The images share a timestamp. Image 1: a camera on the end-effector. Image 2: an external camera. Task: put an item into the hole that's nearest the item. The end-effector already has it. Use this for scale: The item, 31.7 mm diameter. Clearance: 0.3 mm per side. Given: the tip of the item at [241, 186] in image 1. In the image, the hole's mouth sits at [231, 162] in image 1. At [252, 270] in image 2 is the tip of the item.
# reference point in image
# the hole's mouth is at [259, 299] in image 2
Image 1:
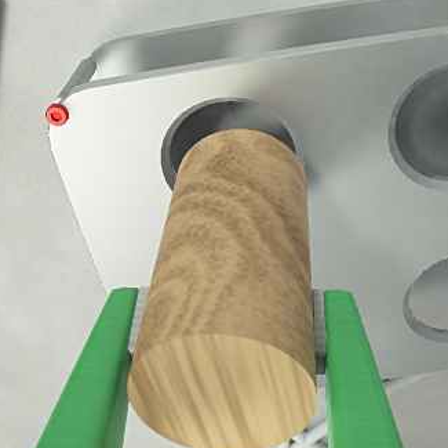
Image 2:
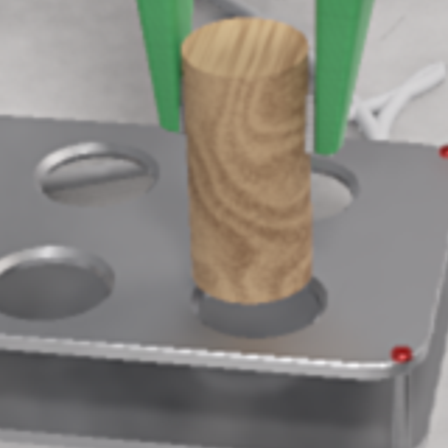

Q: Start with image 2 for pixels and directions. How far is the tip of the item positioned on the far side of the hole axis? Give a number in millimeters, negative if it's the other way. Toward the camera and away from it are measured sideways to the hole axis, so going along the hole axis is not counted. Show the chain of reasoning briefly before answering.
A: Image 2: tip at [252, 270], hole at [259, 299]
Image 1: tip at [241, 186], hole at [231, 162]
Let g be the gap along the axis, d the offset away from image 2's camera, and s the offset to the right in image 2
s ≈ -1.7 mm
In image 2 it looks 7.8 mm out along the axis: 0.84 g + 0.55 d = 7.8
In image 1 it looks 3.0 mm across the axis (right is positive): 0.48 d - 0.88 s = 3.0
Solving: g = 7.2 mm, d = 3.1 mm
Answer: 3.1
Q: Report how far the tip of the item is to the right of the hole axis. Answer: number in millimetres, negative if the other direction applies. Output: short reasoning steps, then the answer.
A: Tip at [252, 270], hole at [259, 299]
Gap along the axis ≈ 7.2 mm
Pushed straight in, it lands at [252, 293]
Its miss has a component of 6.3 px to the left
Scale that way ≈ 3.8 px/mm
Offset = 6.3 / 3.8 = 1.7 mm
Answer: -1.7
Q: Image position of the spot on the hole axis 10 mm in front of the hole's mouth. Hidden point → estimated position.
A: [258, 267]
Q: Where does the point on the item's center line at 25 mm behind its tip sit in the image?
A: [249, 188]
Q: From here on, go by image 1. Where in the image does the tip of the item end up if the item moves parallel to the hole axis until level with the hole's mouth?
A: [242, 171]
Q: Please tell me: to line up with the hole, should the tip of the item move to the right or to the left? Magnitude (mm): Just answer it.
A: 3.0 mm left
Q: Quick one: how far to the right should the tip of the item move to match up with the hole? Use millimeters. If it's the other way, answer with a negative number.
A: -3.0
